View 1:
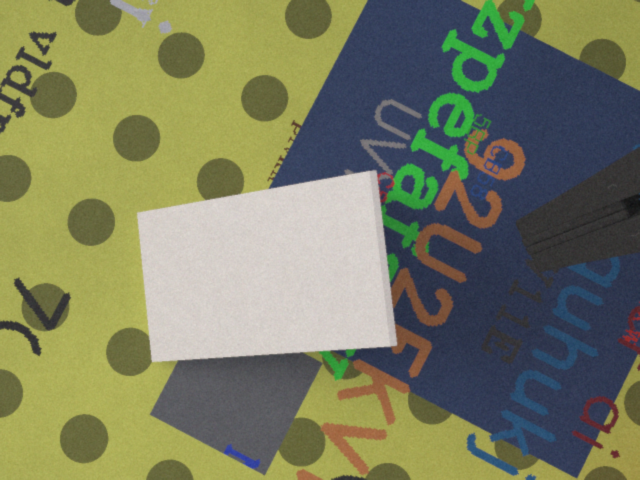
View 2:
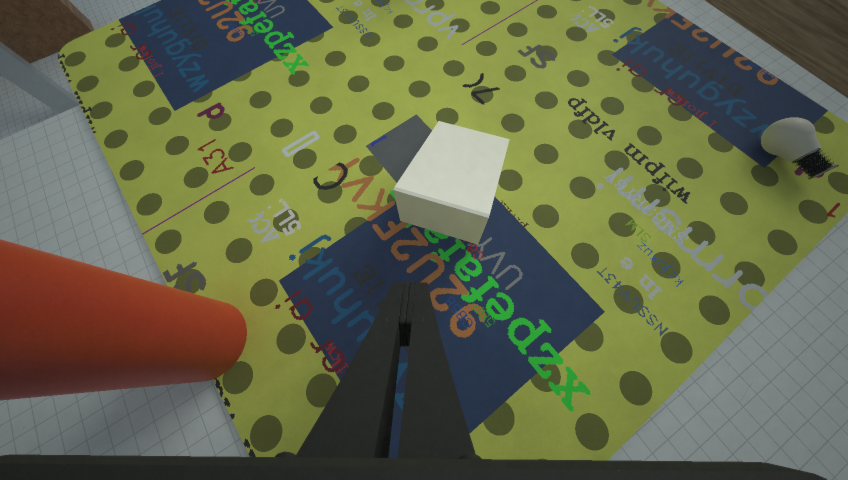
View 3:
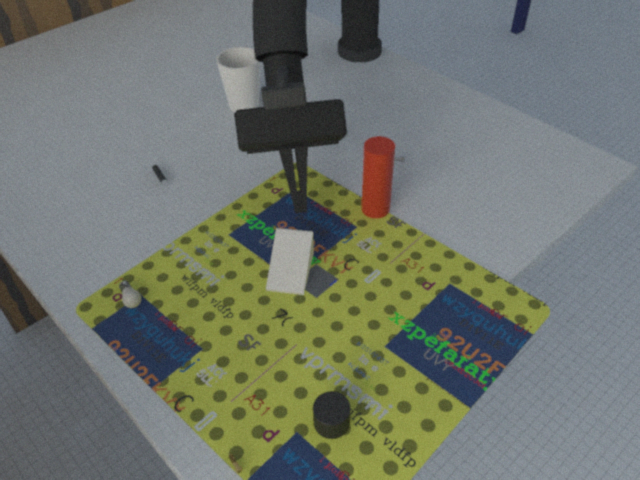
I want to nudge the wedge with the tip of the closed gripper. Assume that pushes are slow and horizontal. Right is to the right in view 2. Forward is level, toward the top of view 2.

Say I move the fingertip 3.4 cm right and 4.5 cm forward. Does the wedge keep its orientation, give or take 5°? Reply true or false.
false

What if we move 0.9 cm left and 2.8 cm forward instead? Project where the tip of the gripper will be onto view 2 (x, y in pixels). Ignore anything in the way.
[394, 238]

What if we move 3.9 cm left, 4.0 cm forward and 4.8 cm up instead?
[305, 166]

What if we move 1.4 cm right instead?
[439, 291]

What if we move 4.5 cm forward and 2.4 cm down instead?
[414, 225]
